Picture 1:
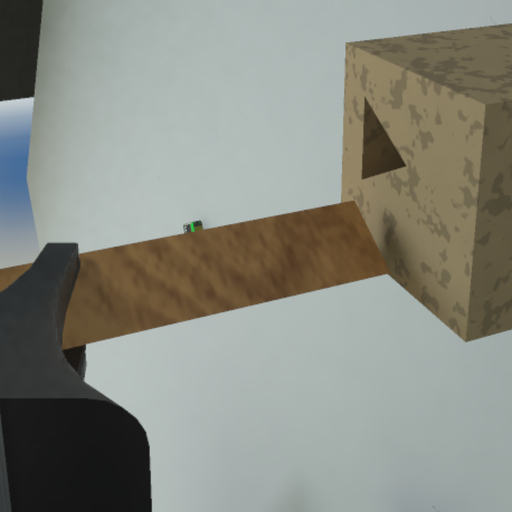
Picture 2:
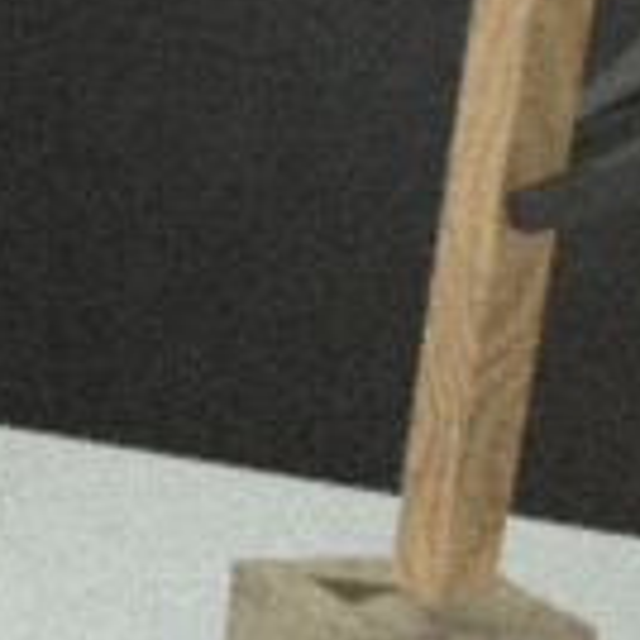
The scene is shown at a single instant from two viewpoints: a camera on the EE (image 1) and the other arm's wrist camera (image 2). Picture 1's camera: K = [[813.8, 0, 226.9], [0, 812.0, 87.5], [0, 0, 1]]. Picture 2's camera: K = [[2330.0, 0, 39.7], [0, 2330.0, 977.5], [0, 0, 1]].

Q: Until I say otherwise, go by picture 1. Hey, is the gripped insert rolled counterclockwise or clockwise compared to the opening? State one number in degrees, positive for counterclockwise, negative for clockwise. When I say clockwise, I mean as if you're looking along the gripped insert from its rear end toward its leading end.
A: -2
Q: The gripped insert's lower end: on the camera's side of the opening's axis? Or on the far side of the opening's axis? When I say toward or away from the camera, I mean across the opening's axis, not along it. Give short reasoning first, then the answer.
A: Picture 1: leading end at (364, 248), opening at (376, 147)
Picture 2: leading end at (440, 592), opening at (353, 588)
Let g be the gap along the axis, d the offset away from picture 1's camera, and s the offset downward in picture 1
s ≈ 15.2 mm
In picture 1 it looks 4.8 mm out along the axis: 0.87 g + 0.5 d - 0.03 s = 4.8
In picture 2 it looks 0.8 mm out along the axis: 0.97 g - 0.22 d - 0.14 s = 0.8
Solving: g = 3.9 mm, d = 3.8 mm
So: Far side
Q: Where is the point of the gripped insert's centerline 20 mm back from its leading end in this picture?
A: (248, 273)
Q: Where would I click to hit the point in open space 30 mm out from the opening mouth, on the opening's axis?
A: (198, 177)
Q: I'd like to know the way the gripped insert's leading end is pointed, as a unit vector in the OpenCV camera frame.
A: [0.93, -0.12, 0.35]
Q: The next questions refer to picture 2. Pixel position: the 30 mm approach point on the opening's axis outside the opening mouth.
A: (386, 356)
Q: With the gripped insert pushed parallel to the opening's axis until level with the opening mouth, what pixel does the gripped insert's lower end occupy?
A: (435, 622)
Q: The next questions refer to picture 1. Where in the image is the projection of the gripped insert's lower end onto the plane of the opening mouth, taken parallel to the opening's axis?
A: (385, 243)
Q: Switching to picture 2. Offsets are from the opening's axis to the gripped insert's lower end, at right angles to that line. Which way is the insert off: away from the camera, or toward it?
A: toward
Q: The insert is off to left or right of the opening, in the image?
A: Right
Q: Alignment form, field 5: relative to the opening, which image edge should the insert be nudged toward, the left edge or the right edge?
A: Left edge
